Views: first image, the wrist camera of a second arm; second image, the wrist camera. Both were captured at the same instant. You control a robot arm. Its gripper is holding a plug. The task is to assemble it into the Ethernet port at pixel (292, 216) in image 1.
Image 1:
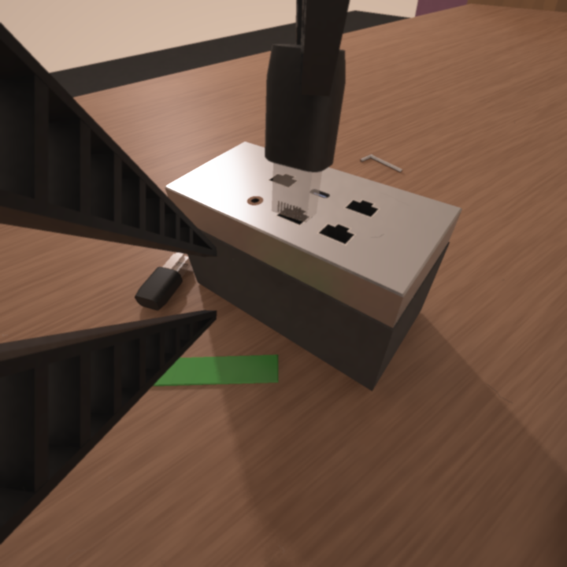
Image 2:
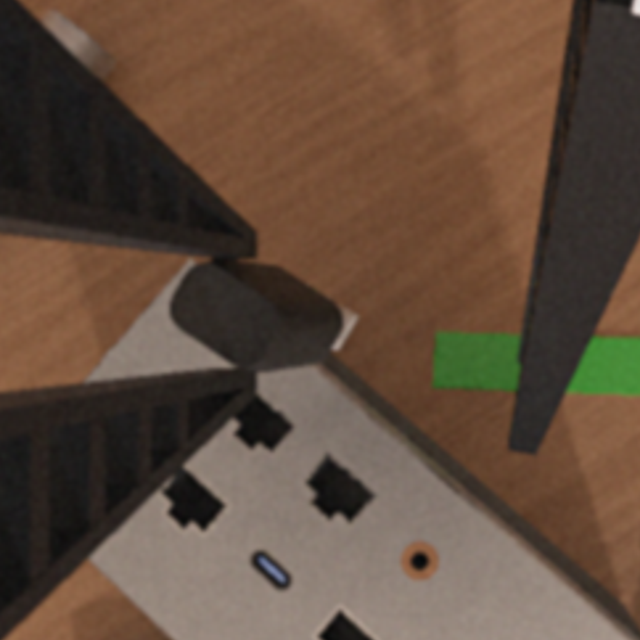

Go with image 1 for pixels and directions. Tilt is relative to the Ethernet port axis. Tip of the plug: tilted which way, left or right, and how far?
6° to the left
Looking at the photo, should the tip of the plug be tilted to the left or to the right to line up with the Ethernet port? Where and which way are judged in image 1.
To the right.
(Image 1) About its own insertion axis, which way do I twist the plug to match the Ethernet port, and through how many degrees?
Clockwise, through 7 degrees.
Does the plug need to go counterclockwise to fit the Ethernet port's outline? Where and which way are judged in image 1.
No
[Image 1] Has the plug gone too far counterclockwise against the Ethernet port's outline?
Yes
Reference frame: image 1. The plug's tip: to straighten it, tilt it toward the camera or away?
Away, by 9°.
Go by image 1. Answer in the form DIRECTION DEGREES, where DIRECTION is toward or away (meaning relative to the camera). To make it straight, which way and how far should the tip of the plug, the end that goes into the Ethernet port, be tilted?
away 9
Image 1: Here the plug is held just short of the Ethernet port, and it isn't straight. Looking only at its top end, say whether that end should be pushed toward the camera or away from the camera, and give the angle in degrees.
Toward the camera, 9°
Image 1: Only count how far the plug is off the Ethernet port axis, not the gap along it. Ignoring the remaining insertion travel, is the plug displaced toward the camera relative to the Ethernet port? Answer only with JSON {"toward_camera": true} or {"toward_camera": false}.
{"toward_camera": true}
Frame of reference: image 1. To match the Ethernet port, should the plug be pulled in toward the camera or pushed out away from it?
Pushed out
